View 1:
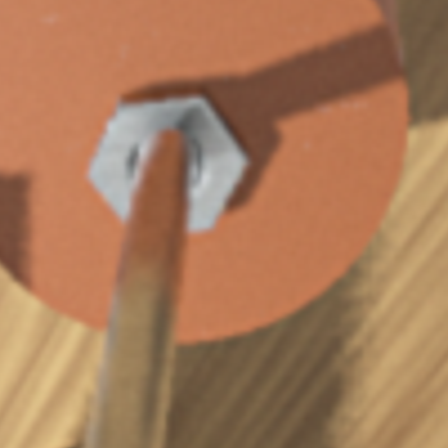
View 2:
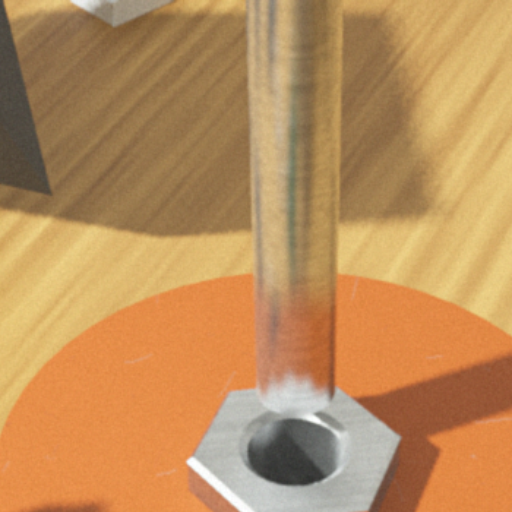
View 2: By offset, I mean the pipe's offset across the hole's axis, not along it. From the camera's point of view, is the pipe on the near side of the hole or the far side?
The far side.

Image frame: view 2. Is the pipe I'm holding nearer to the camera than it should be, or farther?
It's farther than it should be.
